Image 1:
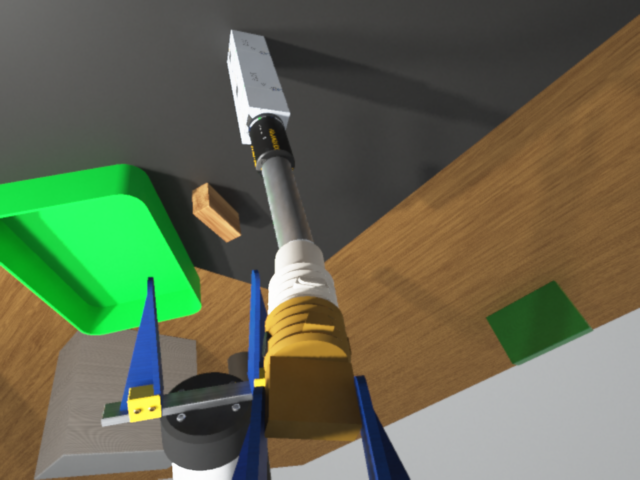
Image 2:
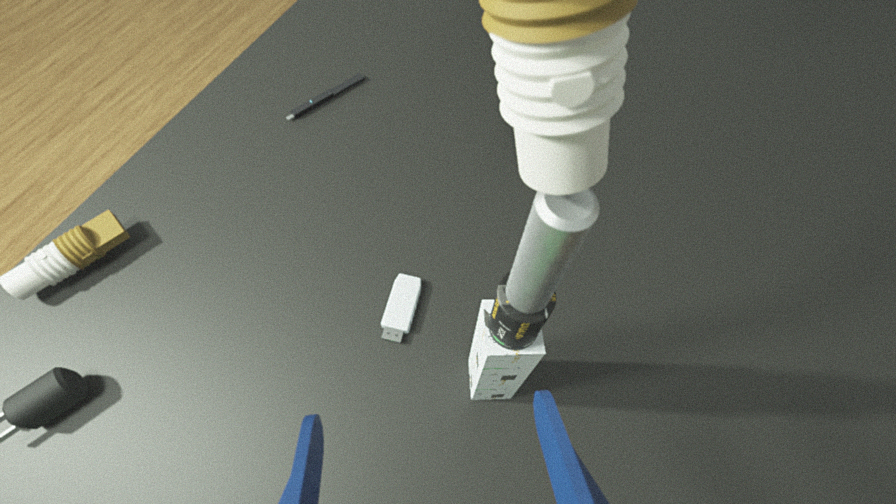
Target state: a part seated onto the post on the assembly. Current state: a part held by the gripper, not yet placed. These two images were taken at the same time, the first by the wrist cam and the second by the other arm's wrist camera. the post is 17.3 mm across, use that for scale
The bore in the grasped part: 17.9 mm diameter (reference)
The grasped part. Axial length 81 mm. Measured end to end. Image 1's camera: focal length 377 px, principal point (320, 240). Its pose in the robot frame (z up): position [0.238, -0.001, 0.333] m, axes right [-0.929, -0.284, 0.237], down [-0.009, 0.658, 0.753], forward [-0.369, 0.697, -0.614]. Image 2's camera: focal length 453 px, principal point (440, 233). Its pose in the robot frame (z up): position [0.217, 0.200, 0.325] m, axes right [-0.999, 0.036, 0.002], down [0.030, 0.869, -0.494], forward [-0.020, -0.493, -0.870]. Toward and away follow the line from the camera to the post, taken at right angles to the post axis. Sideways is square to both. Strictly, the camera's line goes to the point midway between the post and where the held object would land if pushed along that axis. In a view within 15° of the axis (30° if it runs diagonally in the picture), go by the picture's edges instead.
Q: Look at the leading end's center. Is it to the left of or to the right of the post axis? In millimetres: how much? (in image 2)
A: left, 5 mm
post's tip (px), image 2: (568, 199)
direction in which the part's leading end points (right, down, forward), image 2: [0.22, 0.66, 0.72]
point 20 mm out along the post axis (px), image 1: (307, 288)
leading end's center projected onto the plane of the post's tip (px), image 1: (296, 246)
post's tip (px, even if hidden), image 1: (298, 254)
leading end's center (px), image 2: (562, 166)
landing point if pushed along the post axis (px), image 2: (555, 183)
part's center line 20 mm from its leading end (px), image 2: (560, 98)
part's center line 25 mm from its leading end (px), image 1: (302, 296)

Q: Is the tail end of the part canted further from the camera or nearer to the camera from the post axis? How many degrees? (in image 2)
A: further, 7 degrees
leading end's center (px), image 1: (299, 259)

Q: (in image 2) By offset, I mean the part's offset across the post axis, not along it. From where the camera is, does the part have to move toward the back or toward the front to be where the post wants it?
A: front

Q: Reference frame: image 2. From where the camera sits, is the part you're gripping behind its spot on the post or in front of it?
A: Behind

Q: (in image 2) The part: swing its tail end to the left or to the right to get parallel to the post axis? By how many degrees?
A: right, 17 degrees

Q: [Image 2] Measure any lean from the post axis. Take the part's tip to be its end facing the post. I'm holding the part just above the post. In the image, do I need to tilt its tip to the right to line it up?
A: No

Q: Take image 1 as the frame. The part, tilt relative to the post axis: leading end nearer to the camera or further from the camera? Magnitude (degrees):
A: further, 17 degrees

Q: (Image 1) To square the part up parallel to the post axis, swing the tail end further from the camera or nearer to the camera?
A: further

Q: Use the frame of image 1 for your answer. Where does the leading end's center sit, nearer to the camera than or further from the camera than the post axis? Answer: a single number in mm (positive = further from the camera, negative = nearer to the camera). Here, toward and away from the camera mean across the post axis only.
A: -6

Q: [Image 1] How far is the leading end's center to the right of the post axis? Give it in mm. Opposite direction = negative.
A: 0
